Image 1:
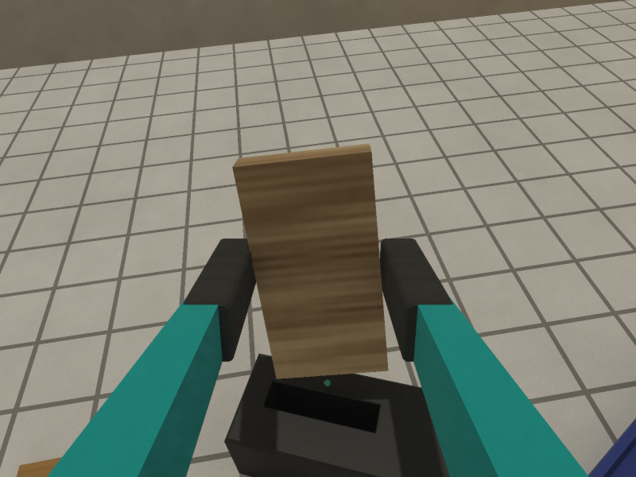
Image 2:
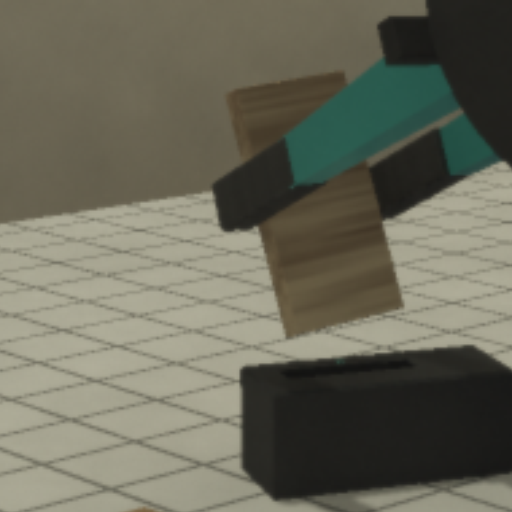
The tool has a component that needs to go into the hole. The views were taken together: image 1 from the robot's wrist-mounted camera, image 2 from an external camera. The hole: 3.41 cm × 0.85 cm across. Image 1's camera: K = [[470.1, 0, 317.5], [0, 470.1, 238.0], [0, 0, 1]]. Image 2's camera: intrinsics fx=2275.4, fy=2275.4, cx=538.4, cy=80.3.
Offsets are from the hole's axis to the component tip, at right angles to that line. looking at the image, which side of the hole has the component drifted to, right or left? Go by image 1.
right

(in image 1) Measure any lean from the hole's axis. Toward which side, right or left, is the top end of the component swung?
left

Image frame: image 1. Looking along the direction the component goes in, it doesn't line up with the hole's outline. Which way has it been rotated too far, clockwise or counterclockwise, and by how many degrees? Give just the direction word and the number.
counterclockwise 14

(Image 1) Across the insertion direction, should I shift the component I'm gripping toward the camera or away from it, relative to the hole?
I should shift it toward the camera.

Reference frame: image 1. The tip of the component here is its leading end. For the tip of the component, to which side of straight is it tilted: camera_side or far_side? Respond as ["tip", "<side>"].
["tip", "camera_side"]
